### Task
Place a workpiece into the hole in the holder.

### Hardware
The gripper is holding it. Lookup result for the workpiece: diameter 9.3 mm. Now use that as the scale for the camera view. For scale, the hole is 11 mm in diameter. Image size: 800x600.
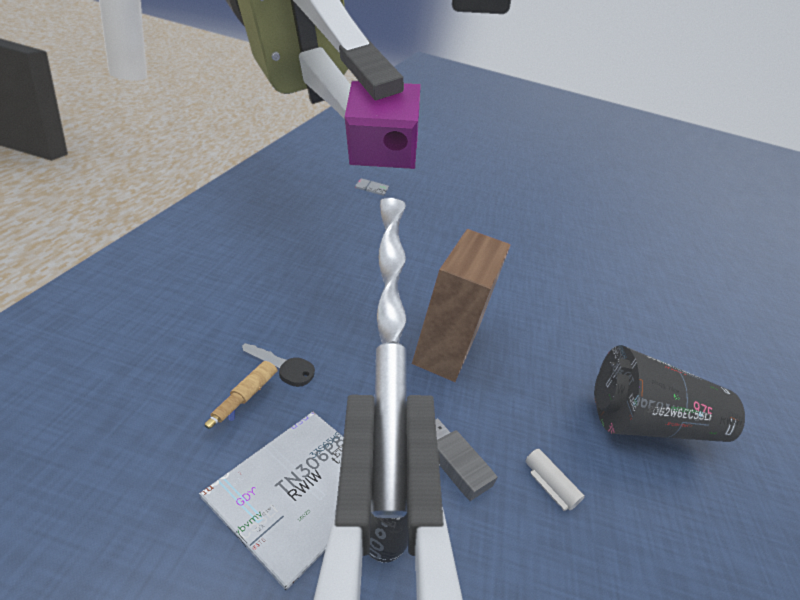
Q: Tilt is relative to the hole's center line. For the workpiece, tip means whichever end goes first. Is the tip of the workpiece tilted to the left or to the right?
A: The tip is tilted to the left.

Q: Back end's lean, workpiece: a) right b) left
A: a

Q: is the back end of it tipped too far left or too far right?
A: right

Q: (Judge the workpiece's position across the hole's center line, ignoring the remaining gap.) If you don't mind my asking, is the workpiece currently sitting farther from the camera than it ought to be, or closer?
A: closer

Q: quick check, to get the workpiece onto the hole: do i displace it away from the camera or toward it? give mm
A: away from the camera, 14 mm

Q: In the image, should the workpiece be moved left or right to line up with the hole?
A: Left

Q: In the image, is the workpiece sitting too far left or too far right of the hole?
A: Right
